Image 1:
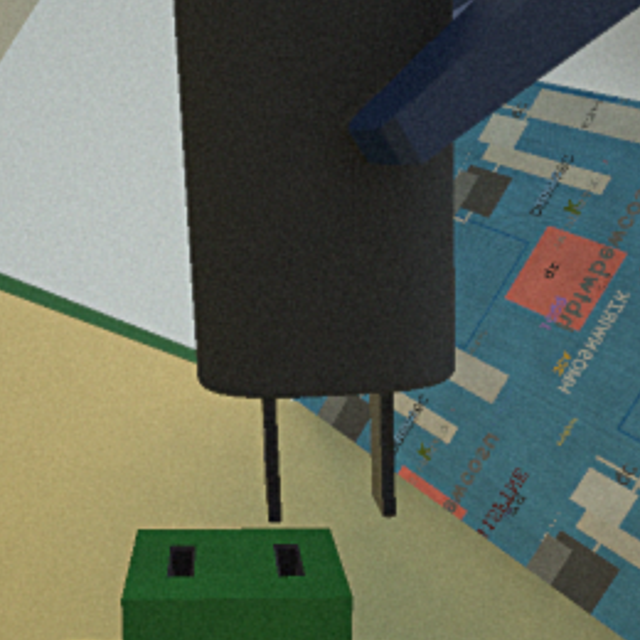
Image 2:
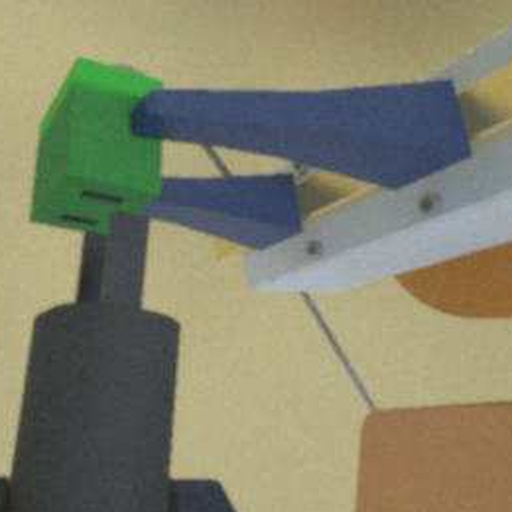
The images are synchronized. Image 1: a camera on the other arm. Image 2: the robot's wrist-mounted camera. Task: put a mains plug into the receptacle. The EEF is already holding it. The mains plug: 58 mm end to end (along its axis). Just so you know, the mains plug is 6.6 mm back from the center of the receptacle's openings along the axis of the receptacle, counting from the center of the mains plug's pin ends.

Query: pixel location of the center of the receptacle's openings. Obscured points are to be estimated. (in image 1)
[235, 560]
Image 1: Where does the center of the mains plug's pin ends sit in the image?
[328, 511]
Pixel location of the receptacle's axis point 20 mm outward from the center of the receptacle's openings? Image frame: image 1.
[234, 397]
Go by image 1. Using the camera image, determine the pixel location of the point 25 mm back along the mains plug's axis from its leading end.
[320, 296]
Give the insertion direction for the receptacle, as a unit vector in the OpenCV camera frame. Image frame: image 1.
[0.01, 0.98, 0.20]
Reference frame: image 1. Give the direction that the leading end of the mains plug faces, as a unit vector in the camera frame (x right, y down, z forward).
[0.06, 0.98, 0.17]
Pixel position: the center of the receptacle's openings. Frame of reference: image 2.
[90, 209]
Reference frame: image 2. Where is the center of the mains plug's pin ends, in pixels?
[115, 225]
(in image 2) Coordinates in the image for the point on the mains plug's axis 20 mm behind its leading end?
[101, 344]
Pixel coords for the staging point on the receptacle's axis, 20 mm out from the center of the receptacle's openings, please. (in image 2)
[82, 314]
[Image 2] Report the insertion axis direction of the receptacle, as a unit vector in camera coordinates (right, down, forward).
[0.06, -0.94, 0.34]
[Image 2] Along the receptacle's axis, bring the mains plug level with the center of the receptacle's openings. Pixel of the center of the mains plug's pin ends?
[117, 189]
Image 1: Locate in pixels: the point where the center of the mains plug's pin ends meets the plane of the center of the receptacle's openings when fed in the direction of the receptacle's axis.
[327, 563]
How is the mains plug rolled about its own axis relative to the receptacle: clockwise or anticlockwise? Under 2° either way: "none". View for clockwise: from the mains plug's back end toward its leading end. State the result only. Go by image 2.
none
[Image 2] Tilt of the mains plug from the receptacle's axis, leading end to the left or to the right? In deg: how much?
3° right
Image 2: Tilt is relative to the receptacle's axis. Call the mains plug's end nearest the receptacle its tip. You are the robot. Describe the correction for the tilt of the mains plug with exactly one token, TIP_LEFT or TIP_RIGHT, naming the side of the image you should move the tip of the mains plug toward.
TIP_LEFT
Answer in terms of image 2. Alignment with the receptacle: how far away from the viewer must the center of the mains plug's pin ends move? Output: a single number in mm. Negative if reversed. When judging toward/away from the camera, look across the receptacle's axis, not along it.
9.9
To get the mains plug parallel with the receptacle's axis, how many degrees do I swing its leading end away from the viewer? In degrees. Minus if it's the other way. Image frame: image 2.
2
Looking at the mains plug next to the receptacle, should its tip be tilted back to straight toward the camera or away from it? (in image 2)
Its tip should be tilted back away from the camera.
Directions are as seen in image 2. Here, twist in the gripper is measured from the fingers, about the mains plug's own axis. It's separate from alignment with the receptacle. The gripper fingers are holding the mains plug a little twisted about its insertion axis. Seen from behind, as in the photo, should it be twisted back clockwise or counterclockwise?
Counterclockwise
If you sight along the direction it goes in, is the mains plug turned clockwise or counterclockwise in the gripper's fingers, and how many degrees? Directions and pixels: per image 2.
Clockwise, 20 degrees
